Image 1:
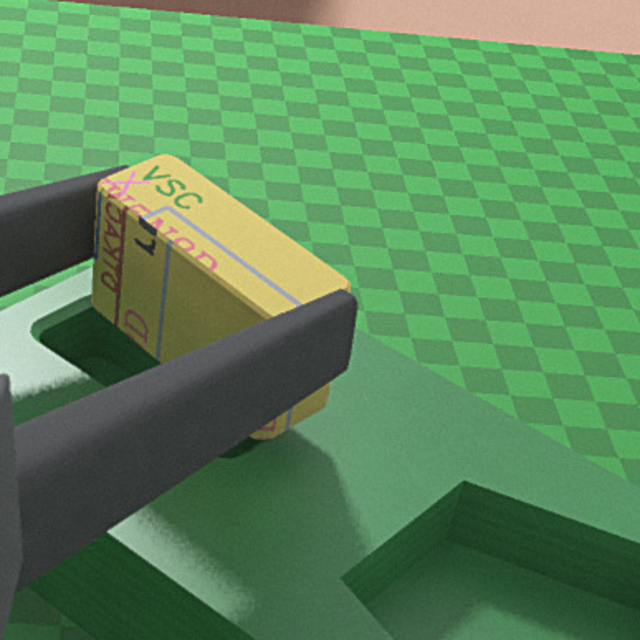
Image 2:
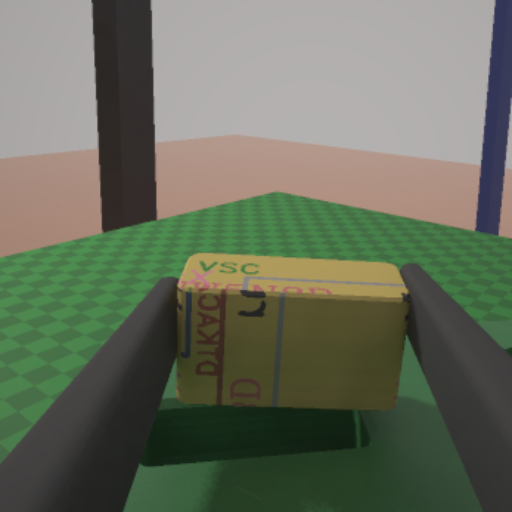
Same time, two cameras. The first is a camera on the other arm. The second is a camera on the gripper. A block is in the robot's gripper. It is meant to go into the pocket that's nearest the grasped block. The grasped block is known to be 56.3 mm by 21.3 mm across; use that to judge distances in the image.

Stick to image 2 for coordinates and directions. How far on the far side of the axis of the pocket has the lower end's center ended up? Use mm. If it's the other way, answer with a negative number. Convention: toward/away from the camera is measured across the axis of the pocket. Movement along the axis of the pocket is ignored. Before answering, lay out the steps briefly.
Image 2: lower end at [287, 382], pocket at [256, 421]
Image 1: lower end at [205, 351], pocket at [159, 370]
Let g be the gap along the axis, d the offset away from image 2's camera, and s the offset to the right in image 2
s ≈ 8.0 mm
In image 2 it looks 9.3 mm out along the axis: 0.82 g + 0.58 d - 0.02 s = 9.3
In image 1 it looks 9.1 mm across the axis (right is positive): 0.69 d + 0.72 s = 9.1
Solving: g = 8.1 mm, d = 4.8 mm
So: 4.8

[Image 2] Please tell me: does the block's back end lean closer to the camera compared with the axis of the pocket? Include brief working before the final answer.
If it were straight, the block would be seen about 58° from end-on
It's seen about 54° from end-on
Its back end leans 58 - 54 = 4° closer to the camera, so its lower end points farther from the camera
So: yes

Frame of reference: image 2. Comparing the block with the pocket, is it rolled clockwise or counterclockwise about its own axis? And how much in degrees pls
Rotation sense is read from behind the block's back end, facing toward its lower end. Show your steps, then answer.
Across its lower end, its midline runs from [184, 378] to [388, 386]
Matched to the pocket, that would run from [182, 385] to [385, 379]
So it's rolled about 6° clockwise
So: clockwise, 6°

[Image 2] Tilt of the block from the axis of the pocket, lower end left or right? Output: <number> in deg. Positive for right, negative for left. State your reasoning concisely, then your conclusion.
Lower end at [287, 382]
30 mm back along its center line: [295, 280]
If it were straight, that would be at [289, 276]
The difference has a component of 5.5 px right
At about 3.91 px/mm, that's 5.5 / 3.91 = 1.4 mm
Its back end leans asin(1.4 / 30) = 3° that way, so its lower end points left
So: -3

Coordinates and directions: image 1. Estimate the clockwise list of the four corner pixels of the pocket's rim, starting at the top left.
[30, 330], [101, 294], [294, 413], [226, 458]

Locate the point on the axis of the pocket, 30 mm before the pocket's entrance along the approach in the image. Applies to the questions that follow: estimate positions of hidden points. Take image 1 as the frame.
[175, 254]

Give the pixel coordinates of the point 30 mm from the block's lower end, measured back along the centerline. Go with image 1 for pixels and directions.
[219, 238]

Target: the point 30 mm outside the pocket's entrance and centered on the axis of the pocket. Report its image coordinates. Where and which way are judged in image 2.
[257, 313]

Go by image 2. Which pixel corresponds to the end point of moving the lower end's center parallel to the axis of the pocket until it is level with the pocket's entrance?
[286, 409]

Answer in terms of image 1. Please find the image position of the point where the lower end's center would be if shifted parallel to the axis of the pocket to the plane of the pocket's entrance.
[200, 381]
